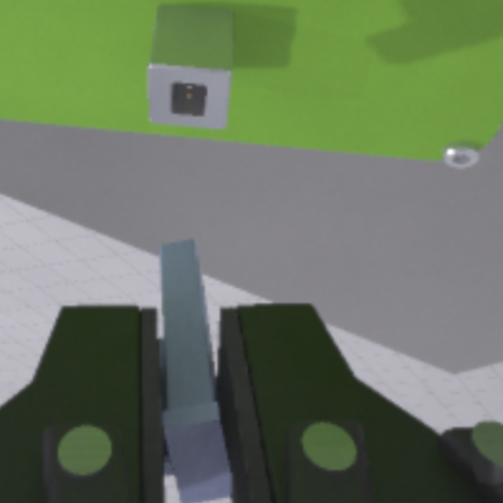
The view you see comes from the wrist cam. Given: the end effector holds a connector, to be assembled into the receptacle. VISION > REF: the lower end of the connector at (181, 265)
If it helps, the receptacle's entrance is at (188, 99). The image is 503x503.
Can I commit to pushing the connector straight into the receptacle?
No. Swing the connector's rear end 6.8 deg to the left and 30.2 deg away from the viewer, pivoting on its leading end. Roll it 11.9 deg clockwise, as seen from its rear end. Shift the connector 1.2 mm to the left and 4.2 mm toward the viewer. Then guide it straight in.
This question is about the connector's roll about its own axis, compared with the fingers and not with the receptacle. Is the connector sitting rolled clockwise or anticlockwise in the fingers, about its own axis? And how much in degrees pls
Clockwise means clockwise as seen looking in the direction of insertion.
12.2 deg anticlockwise
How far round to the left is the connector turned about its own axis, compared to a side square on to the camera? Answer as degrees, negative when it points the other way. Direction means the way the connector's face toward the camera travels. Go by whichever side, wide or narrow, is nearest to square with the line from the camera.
+5.7
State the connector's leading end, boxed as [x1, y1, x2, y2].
[158, 236, 204, 293]
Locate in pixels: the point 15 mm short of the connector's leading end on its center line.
(189, 351)
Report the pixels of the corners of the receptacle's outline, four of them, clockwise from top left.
(170, 81), (207, 85), (205, 116), (170, 113)
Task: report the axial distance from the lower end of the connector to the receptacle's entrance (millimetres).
24.0
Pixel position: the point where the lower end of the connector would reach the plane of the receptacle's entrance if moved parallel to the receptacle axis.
(194, 115)
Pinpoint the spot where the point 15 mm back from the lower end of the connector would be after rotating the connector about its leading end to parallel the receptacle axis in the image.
(170, 389)
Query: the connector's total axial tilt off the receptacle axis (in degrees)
30.9
